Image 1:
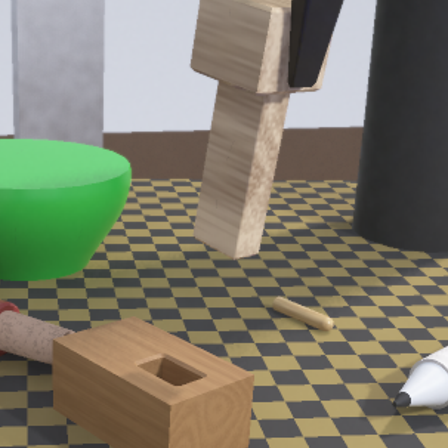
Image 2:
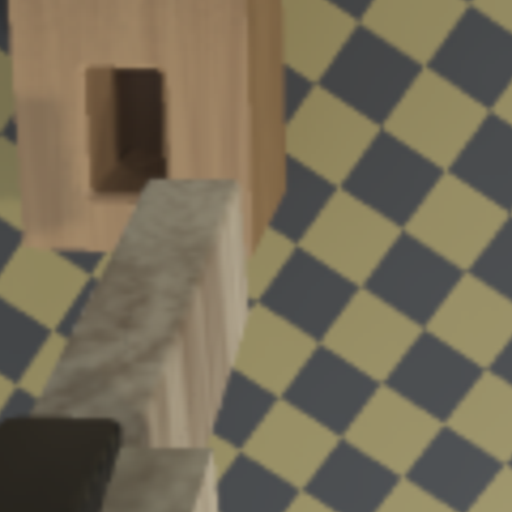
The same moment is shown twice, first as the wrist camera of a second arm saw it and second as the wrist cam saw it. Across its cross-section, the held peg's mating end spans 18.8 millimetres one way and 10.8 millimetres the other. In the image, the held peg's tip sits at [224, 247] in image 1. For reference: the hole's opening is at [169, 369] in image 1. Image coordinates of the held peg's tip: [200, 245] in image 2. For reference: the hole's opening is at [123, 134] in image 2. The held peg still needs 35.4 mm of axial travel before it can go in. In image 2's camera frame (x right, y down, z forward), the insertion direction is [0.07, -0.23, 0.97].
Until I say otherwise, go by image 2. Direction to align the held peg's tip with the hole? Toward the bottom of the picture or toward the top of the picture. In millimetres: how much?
0 mm

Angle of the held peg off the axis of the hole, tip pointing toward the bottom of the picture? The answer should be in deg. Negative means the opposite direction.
-7

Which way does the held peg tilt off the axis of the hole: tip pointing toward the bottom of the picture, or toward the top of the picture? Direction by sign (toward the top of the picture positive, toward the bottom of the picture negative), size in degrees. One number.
+7
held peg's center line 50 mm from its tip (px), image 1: [254, 83]
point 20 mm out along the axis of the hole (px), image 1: [172, 308]
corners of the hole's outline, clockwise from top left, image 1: [135, 362], [163, 354], [205, 375], [177, 385]
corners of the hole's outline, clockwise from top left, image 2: [81, 68], [159, 70], [164, 198], [88, 195]
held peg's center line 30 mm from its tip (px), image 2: [134, 408]
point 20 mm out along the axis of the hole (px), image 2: [76, 188]
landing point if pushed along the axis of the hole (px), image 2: [263, 139]
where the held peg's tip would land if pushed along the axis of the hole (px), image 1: [217, 353]

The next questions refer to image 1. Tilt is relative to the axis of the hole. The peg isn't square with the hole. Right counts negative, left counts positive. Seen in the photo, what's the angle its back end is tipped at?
-6°
